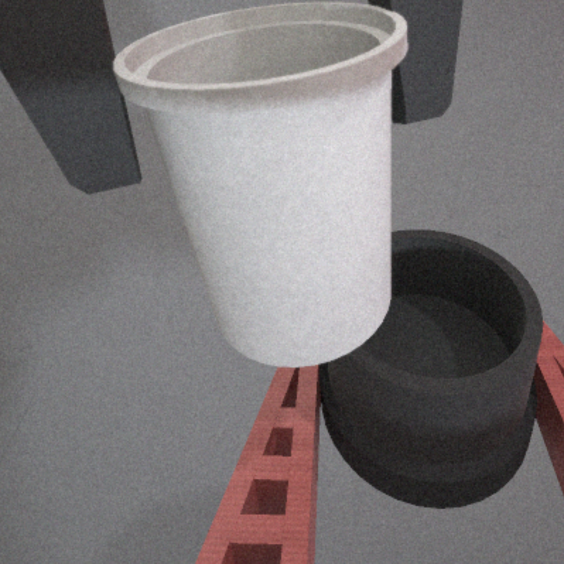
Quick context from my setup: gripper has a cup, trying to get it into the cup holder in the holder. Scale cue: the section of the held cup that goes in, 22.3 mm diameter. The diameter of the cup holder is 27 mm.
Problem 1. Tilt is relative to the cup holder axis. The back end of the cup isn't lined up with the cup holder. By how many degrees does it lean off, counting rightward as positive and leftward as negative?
-3°

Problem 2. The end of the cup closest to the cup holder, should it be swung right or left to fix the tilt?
It should be swung left.

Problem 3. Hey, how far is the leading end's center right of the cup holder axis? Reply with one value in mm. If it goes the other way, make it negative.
-17.1

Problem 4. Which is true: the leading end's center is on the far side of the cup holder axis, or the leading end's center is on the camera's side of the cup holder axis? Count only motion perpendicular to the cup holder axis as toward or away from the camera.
Camera's side

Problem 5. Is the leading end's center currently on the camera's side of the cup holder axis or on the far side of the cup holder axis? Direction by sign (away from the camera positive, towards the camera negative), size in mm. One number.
-8.5

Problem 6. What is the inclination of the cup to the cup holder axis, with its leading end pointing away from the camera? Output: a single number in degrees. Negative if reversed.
0

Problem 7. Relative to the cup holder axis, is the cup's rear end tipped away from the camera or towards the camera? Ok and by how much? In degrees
0 degrees
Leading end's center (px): [303, 290]
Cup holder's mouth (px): [428, 296]
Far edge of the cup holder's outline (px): [420, 237]
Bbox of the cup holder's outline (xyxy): [338, 237, 526, 377]
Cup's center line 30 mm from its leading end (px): [267, 68]
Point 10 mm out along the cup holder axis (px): [432, 243]
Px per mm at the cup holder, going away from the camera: 5.1
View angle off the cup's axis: 46 degrees
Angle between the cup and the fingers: 21 degrees
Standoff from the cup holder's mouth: 9.0 mm
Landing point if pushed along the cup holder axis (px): [307, 339]
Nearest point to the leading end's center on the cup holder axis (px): [431, 248]
